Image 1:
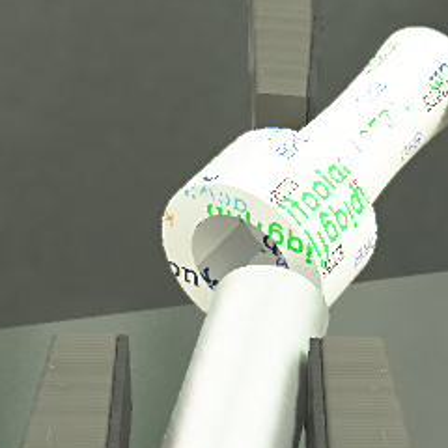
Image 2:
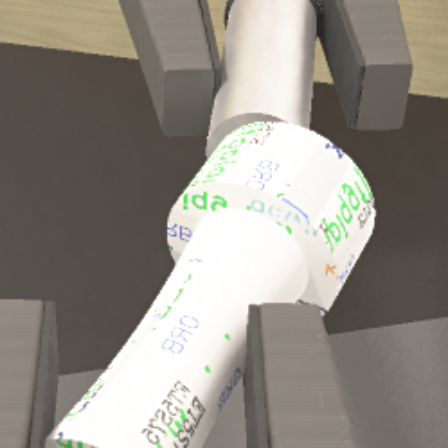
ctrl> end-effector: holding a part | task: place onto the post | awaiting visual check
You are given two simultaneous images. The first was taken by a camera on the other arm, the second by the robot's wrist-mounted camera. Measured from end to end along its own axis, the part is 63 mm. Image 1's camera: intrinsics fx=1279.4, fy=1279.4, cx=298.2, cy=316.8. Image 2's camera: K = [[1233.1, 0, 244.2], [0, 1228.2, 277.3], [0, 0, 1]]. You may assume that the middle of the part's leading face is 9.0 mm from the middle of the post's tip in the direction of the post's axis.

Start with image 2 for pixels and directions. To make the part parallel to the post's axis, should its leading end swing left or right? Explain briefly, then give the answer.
Leading end at (292, 195)
50 mm back along its center line: (148, 416)
If it were straight, that would be at (271, 439)
The difference has a component of 126.1 px left
At about 7.68 px/mm, that's 126.1 / 7.68 = 16.4 mm
Its back end leans asin(16.4 / 50) = 19° that way, so its leading end points right
Answer: Left

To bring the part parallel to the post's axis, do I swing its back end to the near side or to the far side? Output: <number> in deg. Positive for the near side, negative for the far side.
1
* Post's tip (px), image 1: (270, 310)
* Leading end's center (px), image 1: (240, 265)
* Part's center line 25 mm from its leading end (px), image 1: (322, 181)
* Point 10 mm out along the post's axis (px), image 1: (284, 264)
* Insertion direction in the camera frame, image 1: [-0.18, 0.67, -0.72]
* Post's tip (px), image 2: (256, 154)
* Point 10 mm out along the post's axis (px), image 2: (252, 192)
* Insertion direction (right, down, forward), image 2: [0.08, -0.68, 0.73]
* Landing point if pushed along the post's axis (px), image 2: (294, 160)
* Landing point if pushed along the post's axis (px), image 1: (226, 305)
